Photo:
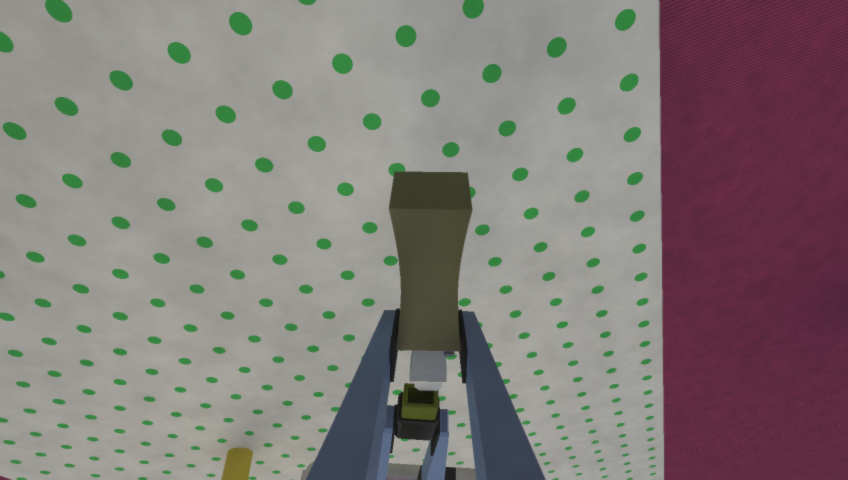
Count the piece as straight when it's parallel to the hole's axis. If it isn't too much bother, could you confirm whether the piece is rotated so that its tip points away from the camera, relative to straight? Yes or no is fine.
No
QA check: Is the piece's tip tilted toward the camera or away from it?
The tip is tilted 8° toward the camera.
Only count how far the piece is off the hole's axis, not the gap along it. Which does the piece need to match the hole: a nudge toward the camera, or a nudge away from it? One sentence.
It needs a nudge away from the camera.
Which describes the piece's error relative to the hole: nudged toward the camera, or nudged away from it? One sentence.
It's nudged toward the camera.
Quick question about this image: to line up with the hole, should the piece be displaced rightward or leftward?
It should be displaced leftward.
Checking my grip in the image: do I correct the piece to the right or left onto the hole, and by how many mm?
Left, 1.5 mm
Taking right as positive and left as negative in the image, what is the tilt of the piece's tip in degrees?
7°
